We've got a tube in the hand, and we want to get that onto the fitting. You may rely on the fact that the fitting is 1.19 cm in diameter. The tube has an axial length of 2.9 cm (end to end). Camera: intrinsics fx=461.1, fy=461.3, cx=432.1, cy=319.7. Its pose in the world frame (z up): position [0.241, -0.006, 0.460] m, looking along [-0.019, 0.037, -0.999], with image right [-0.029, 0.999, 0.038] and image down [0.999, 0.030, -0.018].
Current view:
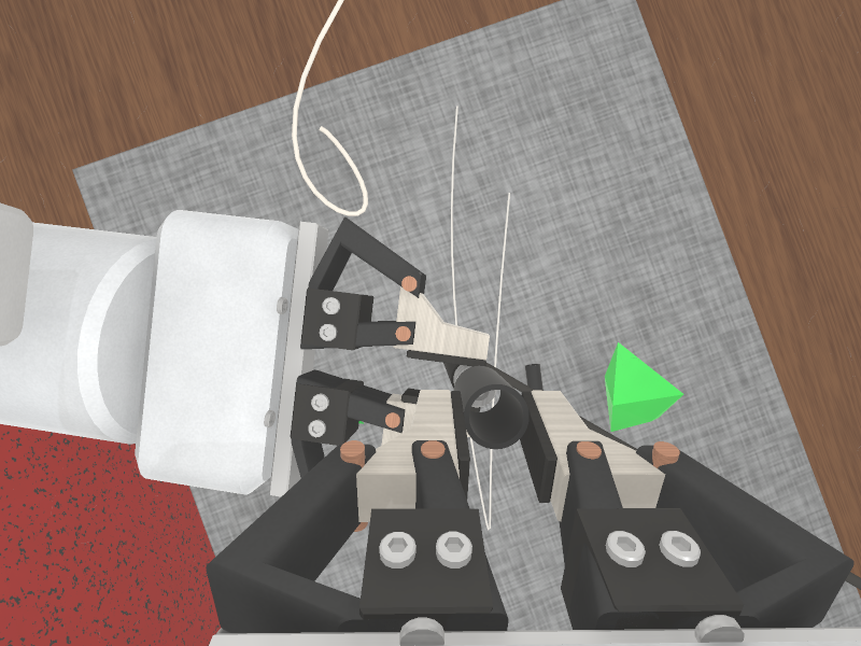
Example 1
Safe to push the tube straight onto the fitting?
Yes. It's lined up and straight, so push it straight on.
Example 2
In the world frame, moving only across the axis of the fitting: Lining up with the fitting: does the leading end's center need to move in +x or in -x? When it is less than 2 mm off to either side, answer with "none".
none
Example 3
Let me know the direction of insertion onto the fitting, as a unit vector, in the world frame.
[-0.06, 0.00, -1.00]
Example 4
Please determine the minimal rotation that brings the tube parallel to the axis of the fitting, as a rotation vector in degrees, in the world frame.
[0, 0, 0]
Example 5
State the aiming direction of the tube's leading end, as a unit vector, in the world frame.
[-0.06, 0.00, -1.00]
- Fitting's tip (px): (479, 390)
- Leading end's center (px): (479, 391)
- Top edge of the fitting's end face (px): (479, 374)
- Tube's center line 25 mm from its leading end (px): (493, 412)
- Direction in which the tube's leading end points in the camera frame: [-0.03, -0.05, 1.00]
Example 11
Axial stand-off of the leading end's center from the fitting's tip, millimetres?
Unclear from nearly end-on: roughly 0 to 4 mm. A side view would help.
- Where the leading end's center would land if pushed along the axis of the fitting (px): (479, 391)
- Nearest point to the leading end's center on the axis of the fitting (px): (479, 390)
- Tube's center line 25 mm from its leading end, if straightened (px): (493, 412)
